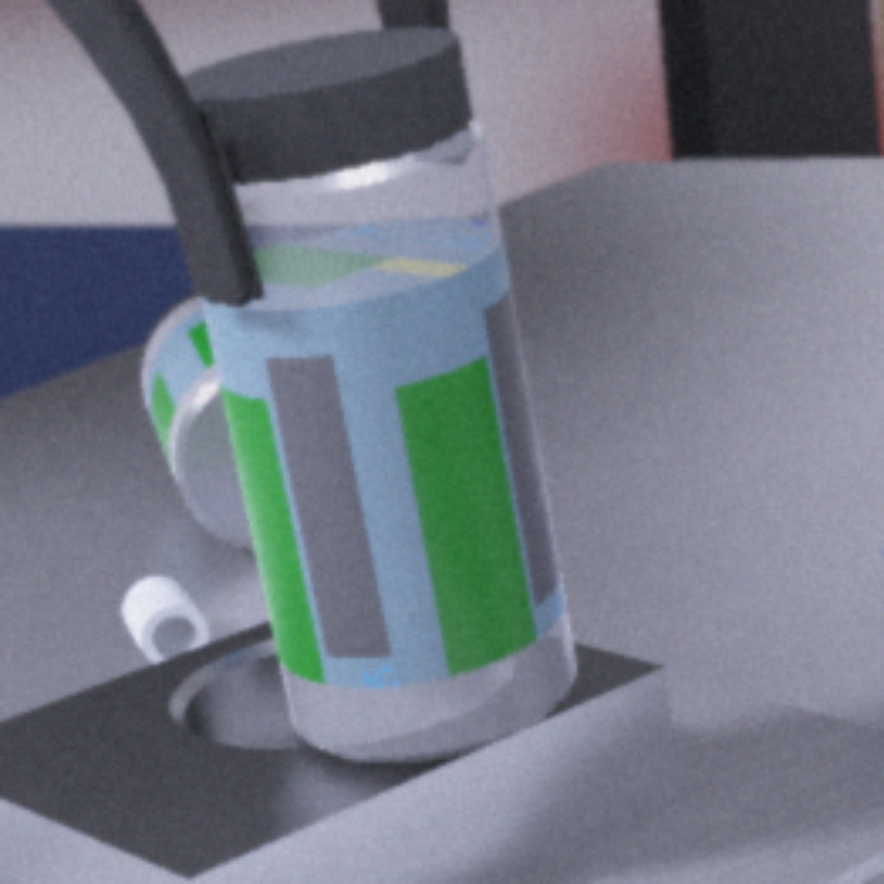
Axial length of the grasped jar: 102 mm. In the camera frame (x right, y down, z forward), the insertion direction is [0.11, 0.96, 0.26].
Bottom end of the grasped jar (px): [436, 701]
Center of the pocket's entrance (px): [342, 681]
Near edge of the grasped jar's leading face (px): [446, 757]
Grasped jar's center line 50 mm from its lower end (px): [377, 400]
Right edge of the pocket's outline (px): [501, 660]
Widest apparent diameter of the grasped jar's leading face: 262 px
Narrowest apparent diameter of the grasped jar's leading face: 108 px
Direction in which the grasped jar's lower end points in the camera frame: [0.17, 0.93, 0.32]
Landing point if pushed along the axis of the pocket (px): [437, 715]
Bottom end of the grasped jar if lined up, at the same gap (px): [340, 668]
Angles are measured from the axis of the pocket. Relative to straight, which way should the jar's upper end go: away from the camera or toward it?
Its upper end should go away from the camera.
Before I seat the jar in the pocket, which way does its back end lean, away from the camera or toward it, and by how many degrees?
Toward the camera, by 3 degrees.
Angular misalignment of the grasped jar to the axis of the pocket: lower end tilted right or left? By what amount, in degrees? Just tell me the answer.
Right, 4°
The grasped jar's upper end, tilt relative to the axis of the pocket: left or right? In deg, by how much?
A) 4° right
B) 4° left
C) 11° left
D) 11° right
B
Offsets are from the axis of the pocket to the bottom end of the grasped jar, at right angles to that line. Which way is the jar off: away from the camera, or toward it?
toward
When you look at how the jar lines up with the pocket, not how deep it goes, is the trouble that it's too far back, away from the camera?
No
